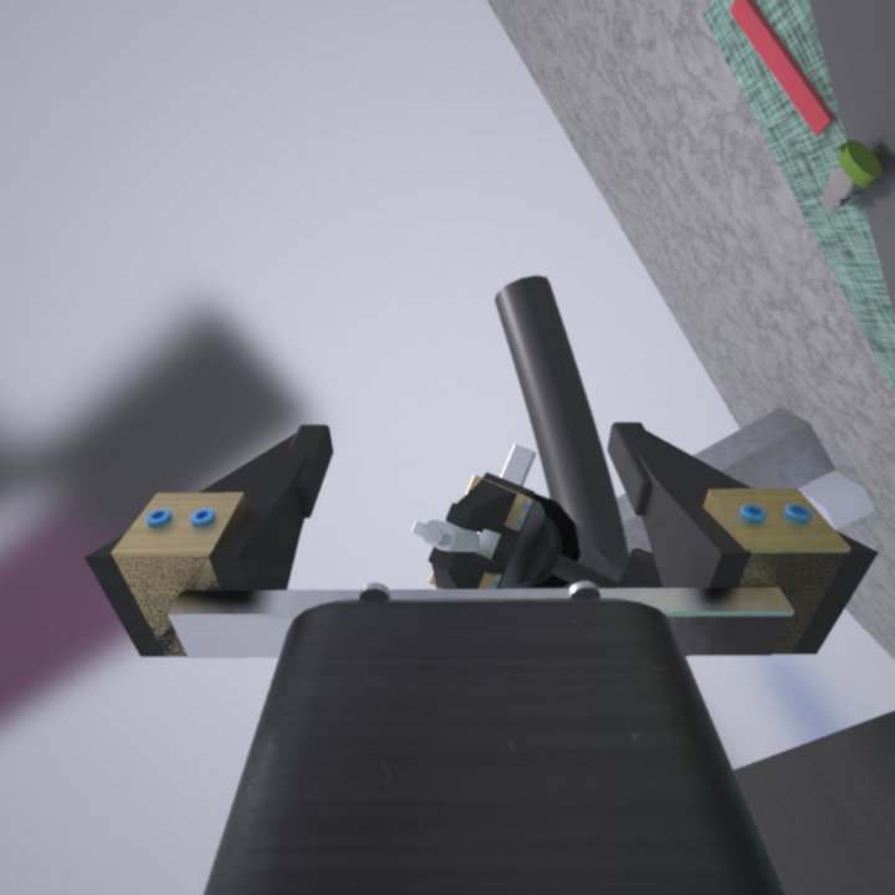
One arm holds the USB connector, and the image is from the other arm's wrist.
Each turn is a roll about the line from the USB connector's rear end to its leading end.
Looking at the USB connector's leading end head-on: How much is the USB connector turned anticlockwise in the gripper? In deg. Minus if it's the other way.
0
